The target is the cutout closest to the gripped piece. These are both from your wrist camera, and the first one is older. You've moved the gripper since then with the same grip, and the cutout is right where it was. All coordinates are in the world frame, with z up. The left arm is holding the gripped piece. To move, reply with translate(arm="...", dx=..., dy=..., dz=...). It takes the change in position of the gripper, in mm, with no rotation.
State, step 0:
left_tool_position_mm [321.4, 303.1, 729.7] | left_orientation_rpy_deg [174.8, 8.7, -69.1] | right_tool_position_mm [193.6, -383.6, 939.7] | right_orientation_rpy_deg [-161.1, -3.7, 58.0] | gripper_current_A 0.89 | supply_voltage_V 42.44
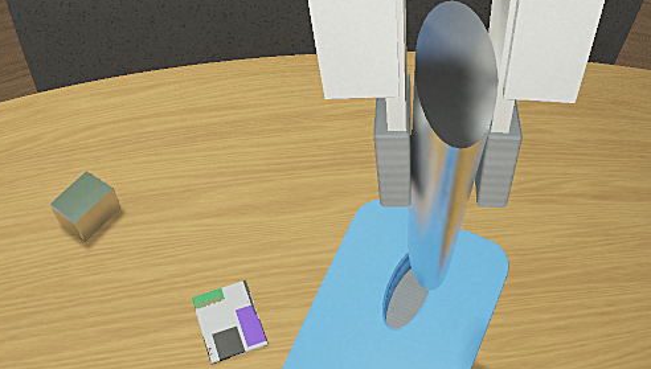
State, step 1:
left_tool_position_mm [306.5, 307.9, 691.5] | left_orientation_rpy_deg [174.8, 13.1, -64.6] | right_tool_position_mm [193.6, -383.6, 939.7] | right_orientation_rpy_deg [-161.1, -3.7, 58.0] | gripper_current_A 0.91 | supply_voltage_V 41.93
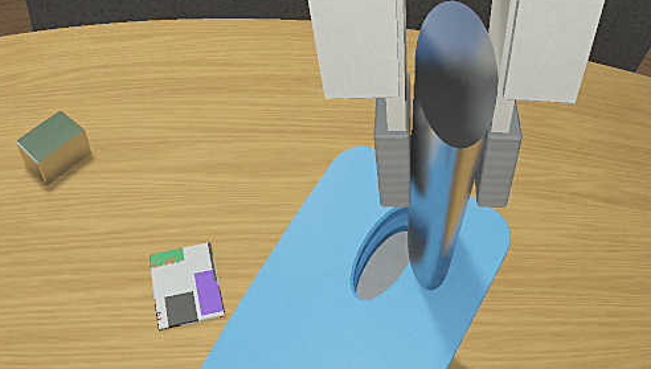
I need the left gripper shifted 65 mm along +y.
translate(arm="left", dx=0.0, dy=65.0, dz=0.0)

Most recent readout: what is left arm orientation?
[174.8, 13.1, -64.6]
